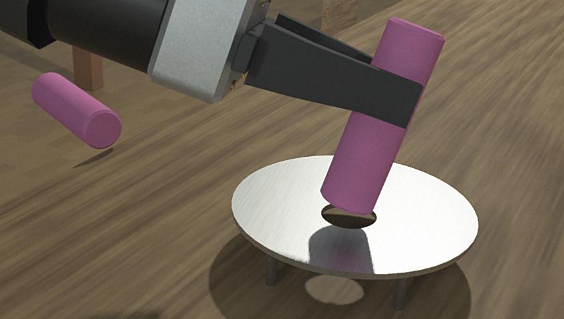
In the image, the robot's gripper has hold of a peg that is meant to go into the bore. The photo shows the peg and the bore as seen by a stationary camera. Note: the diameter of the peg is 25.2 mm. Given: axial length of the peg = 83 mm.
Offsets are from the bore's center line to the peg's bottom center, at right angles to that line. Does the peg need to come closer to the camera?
No.
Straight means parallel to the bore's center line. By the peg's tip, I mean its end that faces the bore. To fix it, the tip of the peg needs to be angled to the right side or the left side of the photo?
It needs to be angled to the right side.
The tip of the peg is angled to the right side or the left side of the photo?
It is angled to the left side.
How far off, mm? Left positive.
2.2 mm
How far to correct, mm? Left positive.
-2.2 mm
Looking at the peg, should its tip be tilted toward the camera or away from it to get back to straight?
away
